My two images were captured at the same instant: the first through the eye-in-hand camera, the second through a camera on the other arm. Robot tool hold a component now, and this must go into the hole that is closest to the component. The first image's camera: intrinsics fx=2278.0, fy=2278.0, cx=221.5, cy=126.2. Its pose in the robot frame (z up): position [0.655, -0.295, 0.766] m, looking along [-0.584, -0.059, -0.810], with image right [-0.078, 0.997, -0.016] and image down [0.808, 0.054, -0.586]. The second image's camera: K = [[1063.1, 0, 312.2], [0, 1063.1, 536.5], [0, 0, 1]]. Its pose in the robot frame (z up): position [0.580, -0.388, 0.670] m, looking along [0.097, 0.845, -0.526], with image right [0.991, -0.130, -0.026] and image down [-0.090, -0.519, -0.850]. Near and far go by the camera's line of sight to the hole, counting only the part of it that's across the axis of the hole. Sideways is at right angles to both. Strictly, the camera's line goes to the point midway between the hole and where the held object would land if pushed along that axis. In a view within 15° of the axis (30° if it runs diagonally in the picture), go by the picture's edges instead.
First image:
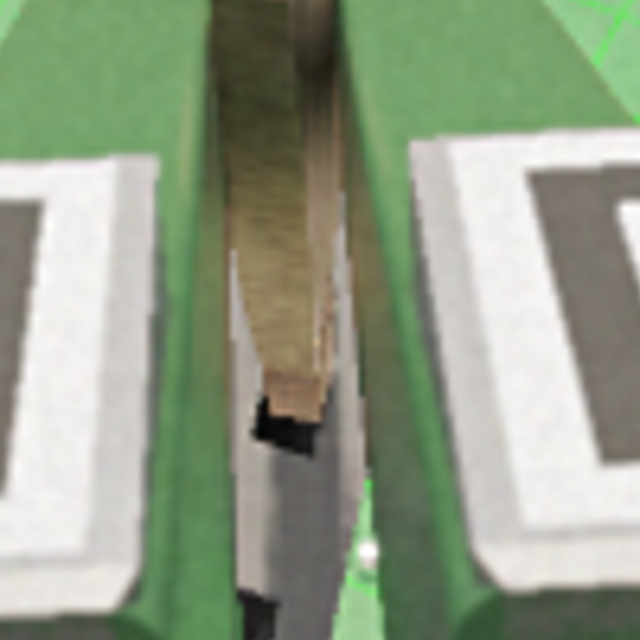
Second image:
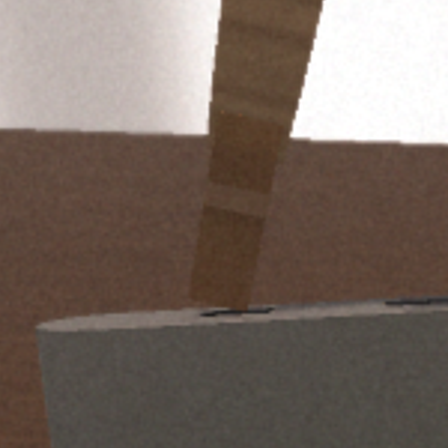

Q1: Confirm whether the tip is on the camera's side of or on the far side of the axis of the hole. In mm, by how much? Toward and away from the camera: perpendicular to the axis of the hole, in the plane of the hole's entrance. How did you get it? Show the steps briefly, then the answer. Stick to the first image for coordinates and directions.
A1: The first image: tip at (303, 379), hole at (292, 407)
The second image: tip at (219, 299), hole at (237, 312)
Let g be the gap along the axis, d the offset away from the first image's camera, and s the offset to the right in the first image
s ≈ -0.3 mm
In the first image it looks 1.9 mm out along the axis: 0.52 g + 0.85 d = 1.9
In the second image it looks 1.2 mm out along the axis: 1.0 g + 0.03 d + 0.08 s = 1.2
Solving: g = 1.2 mm, d = 1.5 mm
=> far side, 1.5 mm
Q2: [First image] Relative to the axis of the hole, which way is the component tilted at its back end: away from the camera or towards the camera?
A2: towards
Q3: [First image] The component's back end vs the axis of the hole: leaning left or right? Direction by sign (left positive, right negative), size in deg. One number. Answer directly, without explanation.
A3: 9
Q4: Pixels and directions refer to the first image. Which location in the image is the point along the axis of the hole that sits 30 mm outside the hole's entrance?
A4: (437, 151)
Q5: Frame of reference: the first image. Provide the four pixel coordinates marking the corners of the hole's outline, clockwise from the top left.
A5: (271, 358), (331, 378), (312, 457), (251, 437)
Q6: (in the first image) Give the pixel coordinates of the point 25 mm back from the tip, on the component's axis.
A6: (292, 252)
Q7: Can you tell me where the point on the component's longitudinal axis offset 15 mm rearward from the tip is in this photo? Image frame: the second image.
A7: (250, 124)
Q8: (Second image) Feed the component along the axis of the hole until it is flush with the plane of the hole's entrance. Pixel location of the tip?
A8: (220, 313)
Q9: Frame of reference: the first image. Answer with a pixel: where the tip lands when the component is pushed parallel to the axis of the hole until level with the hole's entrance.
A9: (298, 387)
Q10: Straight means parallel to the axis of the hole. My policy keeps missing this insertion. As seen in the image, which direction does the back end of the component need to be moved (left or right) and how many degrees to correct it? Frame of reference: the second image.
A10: Left, 14 degrees
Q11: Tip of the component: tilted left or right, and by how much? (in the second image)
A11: Left by 14°
